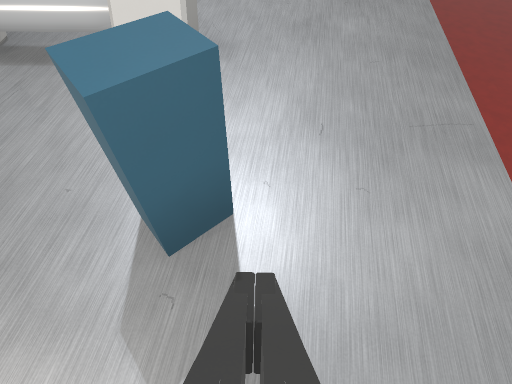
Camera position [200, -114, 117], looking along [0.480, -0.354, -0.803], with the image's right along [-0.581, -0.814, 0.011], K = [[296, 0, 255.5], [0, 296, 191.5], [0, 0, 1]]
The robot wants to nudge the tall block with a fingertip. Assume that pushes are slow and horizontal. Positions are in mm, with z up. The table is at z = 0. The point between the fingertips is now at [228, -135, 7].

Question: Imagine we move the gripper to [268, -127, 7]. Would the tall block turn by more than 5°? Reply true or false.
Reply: true

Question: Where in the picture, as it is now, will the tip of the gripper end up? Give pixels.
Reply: [186, 226]
